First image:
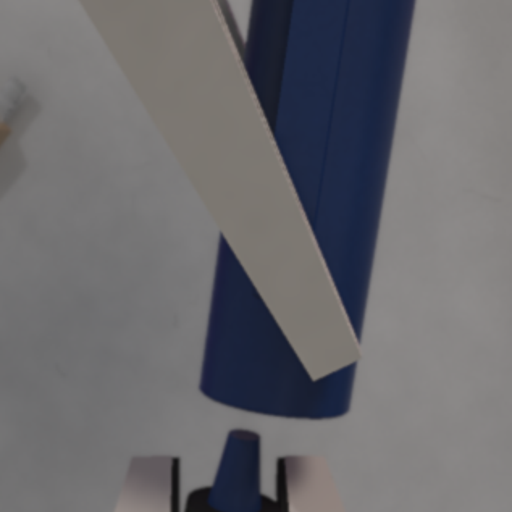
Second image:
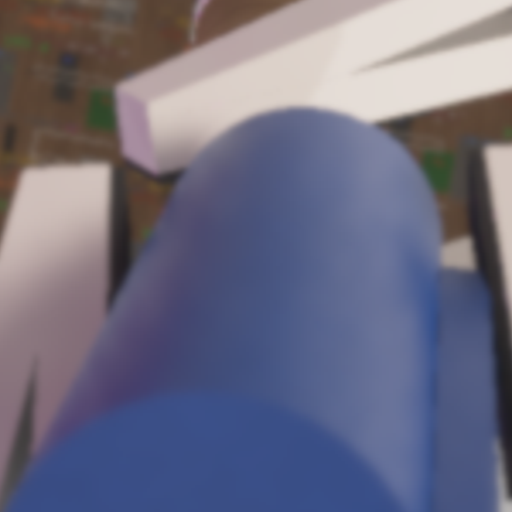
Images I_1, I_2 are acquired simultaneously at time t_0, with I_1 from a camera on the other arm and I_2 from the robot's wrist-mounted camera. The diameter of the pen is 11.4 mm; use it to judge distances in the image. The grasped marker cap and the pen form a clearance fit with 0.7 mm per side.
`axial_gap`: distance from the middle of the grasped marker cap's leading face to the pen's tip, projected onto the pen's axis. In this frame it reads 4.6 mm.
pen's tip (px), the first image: [244, 434]
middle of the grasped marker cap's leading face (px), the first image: [273, 400]
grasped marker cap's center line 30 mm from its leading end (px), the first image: [318, 102]
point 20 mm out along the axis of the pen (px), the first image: [271, 246]
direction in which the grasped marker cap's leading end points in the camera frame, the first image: [-0.13, 0.97, 0.19]
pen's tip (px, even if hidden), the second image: [277, 264]
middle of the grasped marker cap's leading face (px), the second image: [304, 239]
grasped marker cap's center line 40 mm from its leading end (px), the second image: [244, 465]
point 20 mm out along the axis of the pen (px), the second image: [285, 357]
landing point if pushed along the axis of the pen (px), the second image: [301, 222]
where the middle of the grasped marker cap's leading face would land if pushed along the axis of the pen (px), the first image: [267, 442]
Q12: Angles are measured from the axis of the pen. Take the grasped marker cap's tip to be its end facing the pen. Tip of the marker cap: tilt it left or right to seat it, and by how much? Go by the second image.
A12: Left by 5°
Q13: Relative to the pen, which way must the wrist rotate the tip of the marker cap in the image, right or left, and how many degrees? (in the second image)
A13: Left, 5 degrees
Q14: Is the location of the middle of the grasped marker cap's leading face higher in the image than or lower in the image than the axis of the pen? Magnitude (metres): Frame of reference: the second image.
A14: higher, 0.002 m
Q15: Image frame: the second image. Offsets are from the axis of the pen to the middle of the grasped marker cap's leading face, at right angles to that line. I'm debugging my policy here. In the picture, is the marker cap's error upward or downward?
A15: Upward
